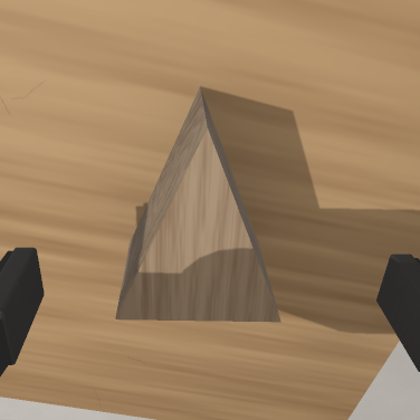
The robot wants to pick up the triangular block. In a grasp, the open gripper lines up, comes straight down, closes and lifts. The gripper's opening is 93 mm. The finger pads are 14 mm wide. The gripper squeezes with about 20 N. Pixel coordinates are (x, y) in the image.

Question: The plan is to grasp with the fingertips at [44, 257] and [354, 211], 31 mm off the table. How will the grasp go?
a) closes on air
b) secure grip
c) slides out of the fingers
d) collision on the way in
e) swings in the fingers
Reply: b
